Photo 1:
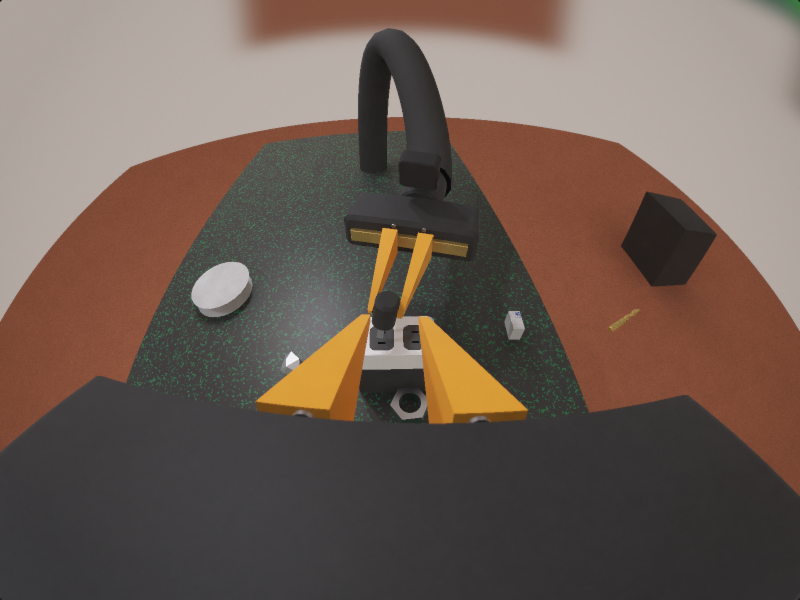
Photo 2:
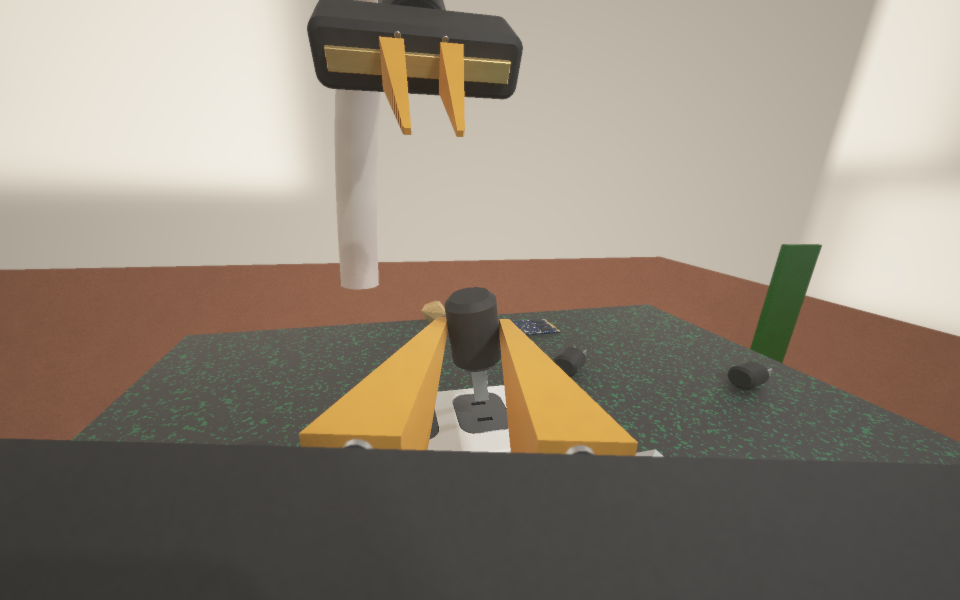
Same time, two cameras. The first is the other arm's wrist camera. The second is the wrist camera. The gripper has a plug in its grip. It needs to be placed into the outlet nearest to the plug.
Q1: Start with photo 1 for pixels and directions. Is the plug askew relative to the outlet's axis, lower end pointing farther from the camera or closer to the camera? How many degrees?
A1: 0 degrees
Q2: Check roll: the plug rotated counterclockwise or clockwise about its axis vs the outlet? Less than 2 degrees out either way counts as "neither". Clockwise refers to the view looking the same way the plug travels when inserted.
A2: clockwise
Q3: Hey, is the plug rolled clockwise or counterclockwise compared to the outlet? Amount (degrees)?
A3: 14 degrees clockwise
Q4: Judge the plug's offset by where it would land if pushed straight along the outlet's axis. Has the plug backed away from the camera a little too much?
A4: No
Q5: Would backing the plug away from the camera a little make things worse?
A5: No
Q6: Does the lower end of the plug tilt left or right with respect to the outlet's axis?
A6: left
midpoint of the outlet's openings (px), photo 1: (381, 337)
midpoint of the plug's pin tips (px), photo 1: (381, 332)
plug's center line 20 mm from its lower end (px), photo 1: (383, 320)
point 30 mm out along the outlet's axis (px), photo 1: (380, 319)
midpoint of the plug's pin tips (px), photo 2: (481, 392)
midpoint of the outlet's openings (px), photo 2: (481, 411)
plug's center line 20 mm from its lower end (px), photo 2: (477, 355)
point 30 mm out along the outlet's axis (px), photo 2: (484, 354)
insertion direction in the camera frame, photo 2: [-0.04, 0.95, 0.31]
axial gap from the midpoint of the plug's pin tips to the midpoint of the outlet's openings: 10 mm
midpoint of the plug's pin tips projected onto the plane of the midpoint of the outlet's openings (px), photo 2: (481, 409)
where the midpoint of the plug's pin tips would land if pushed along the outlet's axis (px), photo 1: (381, 338)
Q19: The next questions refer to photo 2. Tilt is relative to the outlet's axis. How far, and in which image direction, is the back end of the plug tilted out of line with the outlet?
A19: 9° to the left
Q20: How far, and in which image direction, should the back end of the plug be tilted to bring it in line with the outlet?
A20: 9° to the right
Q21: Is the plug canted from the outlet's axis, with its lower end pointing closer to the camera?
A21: no
